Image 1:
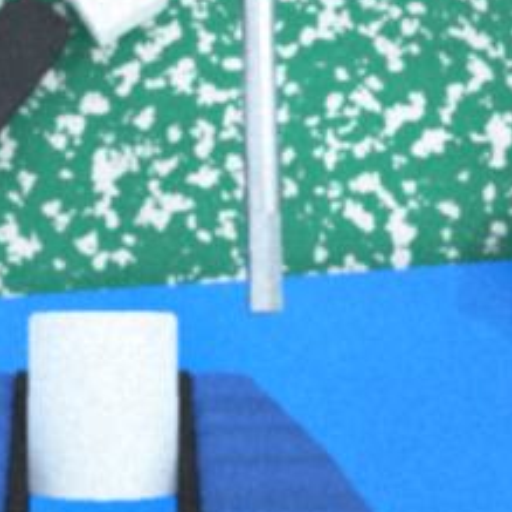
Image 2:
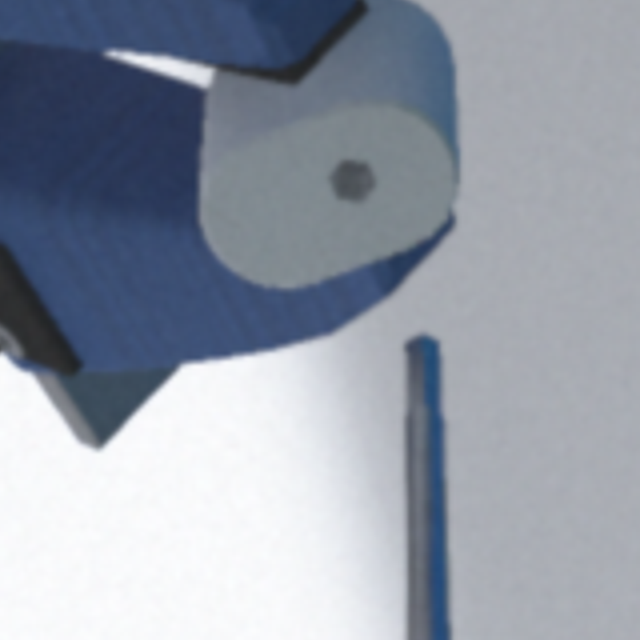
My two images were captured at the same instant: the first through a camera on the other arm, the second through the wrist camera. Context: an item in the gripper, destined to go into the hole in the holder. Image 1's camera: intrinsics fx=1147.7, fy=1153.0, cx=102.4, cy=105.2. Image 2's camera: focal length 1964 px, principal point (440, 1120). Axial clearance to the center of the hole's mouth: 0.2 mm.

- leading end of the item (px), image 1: (264, 313)
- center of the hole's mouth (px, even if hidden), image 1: (95, 315)
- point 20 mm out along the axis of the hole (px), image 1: (95, 121)
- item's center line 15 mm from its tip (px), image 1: (261, 166)
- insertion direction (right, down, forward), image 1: [0.00, 0.98, -0.20]
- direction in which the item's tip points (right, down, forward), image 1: [-0.01, 0.98, -0.20]
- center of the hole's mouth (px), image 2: (352, 181)
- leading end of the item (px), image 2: (422, 349)
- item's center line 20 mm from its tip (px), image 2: (425, 501)
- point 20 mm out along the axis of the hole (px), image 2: (351, 334)
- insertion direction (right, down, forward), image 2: [-0.02, -0.85, 0.53]
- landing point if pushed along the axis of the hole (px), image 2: (422, 347)
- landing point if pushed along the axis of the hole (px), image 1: (264, 315)

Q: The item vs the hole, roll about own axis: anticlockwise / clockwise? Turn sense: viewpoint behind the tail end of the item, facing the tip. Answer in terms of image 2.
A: clockwise

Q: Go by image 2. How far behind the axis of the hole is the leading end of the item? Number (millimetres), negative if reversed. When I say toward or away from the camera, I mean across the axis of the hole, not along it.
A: 16.1

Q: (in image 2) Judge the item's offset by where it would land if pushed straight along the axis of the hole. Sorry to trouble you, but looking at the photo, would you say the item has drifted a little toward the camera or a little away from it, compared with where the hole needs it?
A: away

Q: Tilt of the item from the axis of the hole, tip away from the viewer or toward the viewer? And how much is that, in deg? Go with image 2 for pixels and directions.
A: 0 deg

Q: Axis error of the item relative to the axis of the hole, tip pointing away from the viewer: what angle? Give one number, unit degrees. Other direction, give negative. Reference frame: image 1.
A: 0
